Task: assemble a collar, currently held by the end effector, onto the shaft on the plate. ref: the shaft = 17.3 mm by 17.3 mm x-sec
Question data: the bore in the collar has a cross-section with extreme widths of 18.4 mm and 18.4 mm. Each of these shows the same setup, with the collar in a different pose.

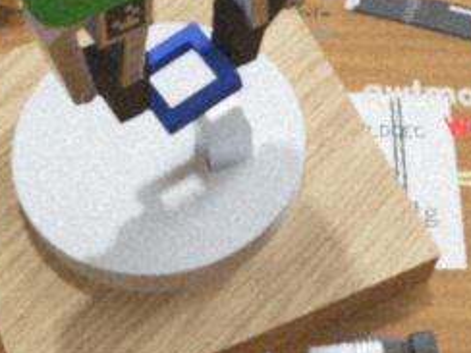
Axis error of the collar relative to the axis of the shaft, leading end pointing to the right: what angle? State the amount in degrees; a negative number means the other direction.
7
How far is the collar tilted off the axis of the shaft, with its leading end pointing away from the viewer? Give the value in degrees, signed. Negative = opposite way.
3
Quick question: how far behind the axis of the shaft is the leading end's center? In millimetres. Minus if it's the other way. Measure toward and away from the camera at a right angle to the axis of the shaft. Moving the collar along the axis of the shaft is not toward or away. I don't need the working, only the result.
-2.2
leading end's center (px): (184, 82)
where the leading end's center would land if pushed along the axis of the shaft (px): (191, 128)

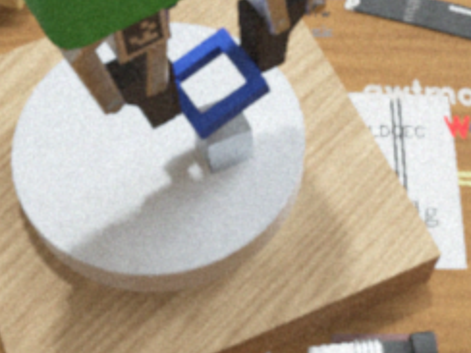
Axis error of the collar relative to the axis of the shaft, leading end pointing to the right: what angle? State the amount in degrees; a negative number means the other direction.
14
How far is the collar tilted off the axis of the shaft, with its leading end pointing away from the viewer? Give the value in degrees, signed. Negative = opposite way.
6
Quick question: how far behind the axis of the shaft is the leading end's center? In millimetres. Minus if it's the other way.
2.5
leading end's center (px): (215, 86)
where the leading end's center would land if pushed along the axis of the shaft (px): (218, 113)

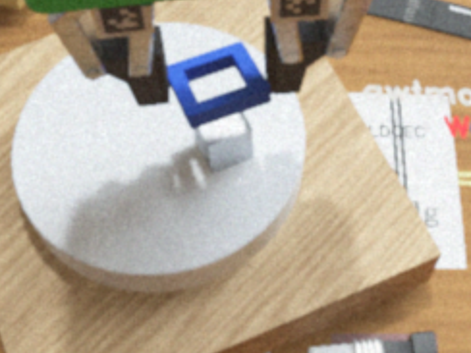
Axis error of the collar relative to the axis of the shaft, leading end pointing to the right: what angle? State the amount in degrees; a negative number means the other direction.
5
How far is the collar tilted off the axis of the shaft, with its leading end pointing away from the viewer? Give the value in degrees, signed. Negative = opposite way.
-14
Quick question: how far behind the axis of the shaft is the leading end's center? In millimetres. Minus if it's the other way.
1.9
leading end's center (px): (218, 90)
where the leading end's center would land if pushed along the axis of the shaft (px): (220, 114)

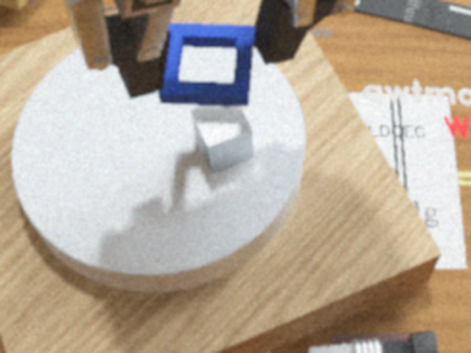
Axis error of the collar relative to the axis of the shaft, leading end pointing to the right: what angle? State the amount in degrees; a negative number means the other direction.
0
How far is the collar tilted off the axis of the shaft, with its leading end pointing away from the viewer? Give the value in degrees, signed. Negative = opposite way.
0
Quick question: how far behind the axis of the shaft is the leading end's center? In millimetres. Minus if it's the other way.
1.5
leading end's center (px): (207, 69)
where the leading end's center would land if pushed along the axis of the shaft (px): (212, 116)

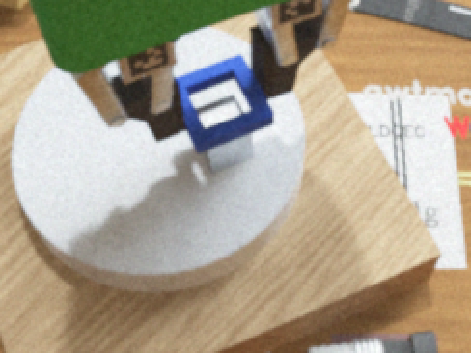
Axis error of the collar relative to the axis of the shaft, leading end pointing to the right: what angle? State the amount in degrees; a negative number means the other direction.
0
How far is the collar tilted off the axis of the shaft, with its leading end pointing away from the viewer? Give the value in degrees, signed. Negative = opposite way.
0
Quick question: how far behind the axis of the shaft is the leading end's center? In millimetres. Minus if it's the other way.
0.0
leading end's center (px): (220, 107)
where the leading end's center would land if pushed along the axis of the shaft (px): (221, 119)

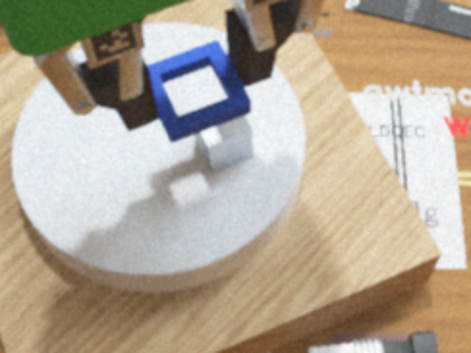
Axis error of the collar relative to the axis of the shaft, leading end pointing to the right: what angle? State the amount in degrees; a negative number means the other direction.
0
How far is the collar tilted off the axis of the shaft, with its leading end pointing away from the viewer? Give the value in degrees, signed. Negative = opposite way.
0
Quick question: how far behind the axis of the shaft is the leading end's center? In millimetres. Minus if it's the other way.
-2.7
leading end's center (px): (195, 95)
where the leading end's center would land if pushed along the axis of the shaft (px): (199, 128)

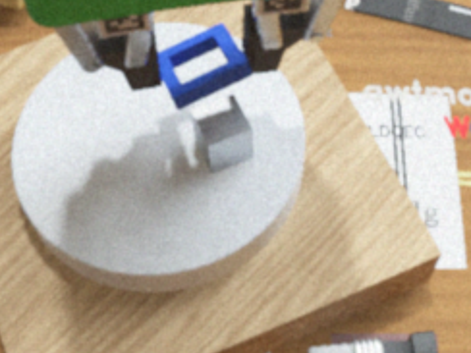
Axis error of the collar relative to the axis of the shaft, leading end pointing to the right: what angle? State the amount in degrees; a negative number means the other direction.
14
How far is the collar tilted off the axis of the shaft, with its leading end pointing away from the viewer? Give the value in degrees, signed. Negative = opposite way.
-15
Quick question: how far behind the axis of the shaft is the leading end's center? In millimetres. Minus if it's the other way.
15.6
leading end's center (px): (203, 71)
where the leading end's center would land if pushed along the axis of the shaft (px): (205, 85)

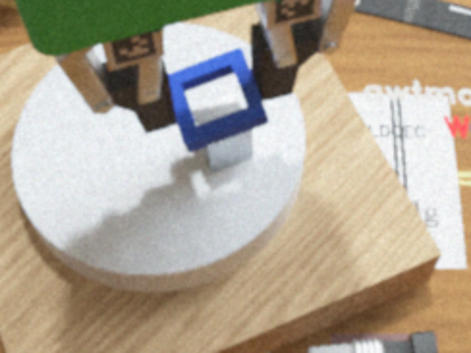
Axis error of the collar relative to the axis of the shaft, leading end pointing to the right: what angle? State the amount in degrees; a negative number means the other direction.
10
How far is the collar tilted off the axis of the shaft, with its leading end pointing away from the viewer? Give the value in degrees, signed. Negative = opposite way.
4
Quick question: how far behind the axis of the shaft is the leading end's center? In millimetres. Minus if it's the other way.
-2.8
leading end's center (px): (217, 103)
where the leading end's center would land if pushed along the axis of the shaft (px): (219, 126)
